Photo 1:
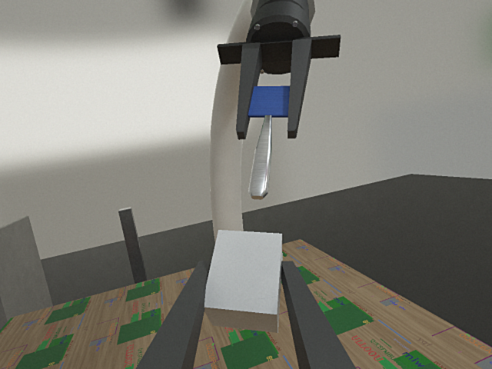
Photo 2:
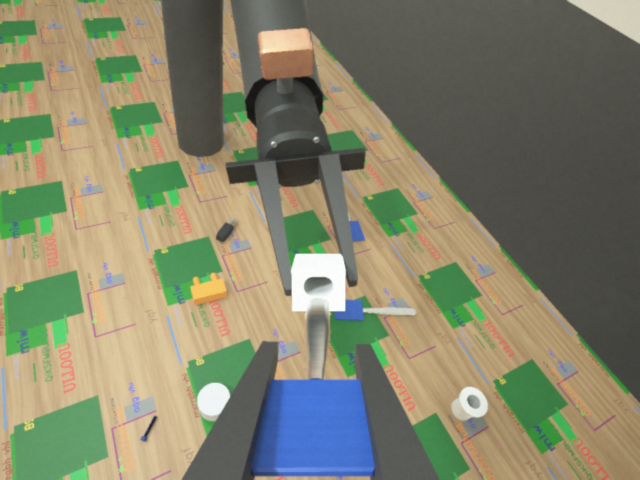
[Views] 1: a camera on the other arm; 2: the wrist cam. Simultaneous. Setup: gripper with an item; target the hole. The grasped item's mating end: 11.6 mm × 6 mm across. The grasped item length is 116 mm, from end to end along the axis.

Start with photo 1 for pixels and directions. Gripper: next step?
It's lined up and straight, so guide it straight in.
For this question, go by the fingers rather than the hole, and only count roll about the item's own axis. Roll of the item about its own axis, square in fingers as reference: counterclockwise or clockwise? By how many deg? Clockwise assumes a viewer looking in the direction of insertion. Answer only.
counterclockwise, 2.1°
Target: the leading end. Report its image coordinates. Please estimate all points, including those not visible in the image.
[257, 197]
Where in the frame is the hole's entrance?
[251, 242]
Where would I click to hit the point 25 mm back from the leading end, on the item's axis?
[261, 166]
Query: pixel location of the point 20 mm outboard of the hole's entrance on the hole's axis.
[255, 211]
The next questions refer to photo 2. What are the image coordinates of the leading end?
[317, 301]
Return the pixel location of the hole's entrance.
[318, 286]
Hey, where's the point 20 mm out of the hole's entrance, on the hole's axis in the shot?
[318, 298]
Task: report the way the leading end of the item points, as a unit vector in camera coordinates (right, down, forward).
[0.01, -0.21, 0.98]
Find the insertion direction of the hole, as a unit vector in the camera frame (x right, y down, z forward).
[0.01, -0.21, 0.98]
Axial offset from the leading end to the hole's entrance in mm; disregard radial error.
28.8 mm
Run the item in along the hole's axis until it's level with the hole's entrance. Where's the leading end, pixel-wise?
[318, 284]
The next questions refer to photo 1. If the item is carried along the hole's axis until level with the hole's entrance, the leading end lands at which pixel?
[251, 241]
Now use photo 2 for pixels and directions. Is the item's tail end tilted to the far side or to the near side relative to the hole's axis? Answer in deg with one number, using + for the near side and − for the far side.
0.0
